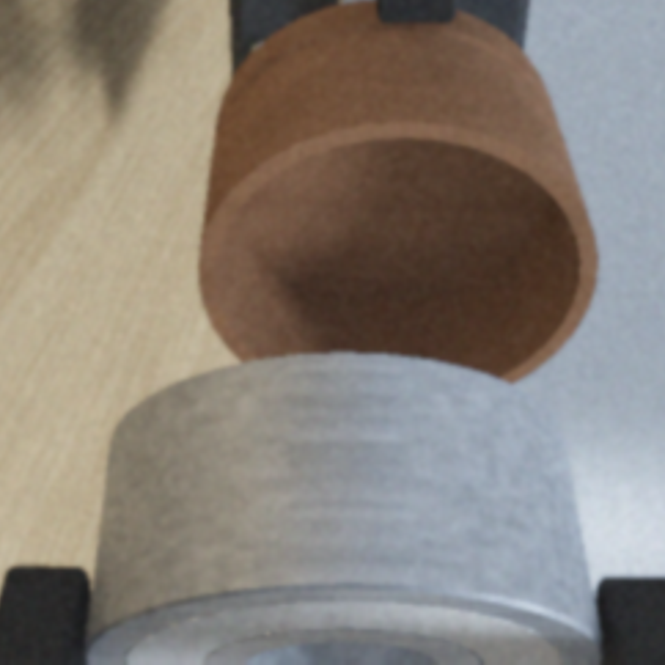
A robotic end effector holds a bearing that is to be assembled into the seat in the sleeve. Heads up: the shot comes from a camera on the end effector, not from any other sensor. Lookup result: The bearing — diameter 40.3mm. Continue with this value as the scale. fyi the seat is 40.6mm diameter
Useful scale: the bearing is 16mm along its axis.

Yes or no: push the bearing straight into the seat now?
No. Tilt the bearing's rear end 14° closer to the camera, pivoting on its leading end. Move the bearing 7 mm right and 5 mm farther from the camera. Then slide it straight in.
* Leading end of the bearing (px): [336, 460]
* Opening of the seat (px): [396, 281]
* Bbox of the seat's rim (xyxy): [216, 138, 580, 402]
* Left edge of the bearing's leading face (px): [114, 466]
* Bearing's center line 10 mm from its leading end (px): [339, 582]
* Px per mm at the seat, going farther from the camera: 6.5
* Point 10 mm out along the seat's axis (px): [403, 352]
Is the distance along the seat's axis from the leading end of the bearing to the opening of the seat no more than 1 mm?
No
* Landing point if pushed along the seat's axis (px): [331, 253]
